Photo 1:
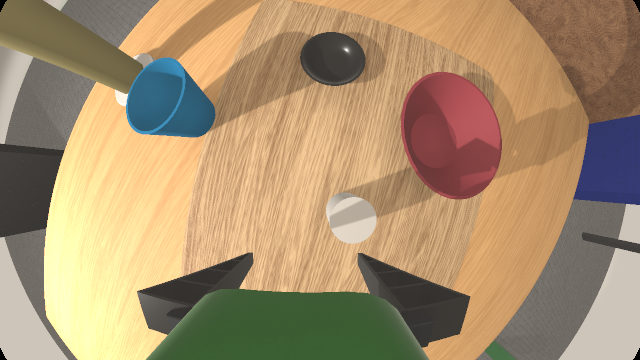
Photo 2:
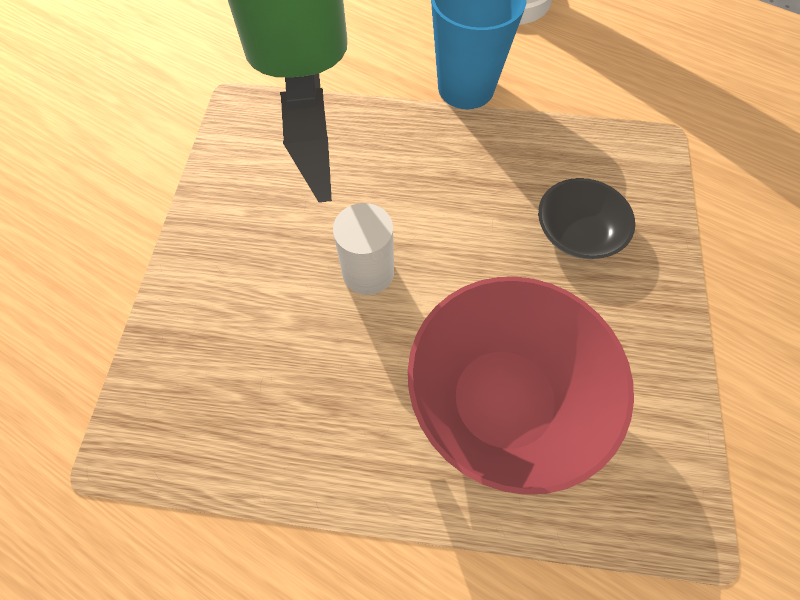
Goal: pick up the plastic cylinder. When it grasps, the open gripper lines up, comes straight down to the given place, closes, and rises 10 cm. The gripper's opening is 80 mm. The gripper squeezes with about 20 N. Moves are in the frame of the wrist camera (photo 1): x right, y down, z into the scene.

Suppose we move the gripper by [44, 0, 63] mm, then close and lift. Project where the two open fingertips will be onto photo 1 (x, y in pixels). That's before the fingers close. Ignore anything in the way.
[312, 238] and [388, 236]

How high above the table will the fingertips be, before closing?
42 mm

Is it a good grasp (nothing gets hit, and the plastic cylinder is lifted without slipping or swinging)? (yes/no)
no

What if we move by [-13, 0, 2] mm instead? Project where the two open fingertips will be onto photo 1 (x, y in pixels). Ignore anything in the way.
[238, 255] and [340, 258]

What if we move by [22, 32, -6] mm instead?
[281, 299] and [383, 295]

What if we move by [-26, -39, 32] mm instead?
[234, 203] and [322, 203]

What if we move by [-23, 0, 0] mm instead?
[226, 255] and [327, 259]
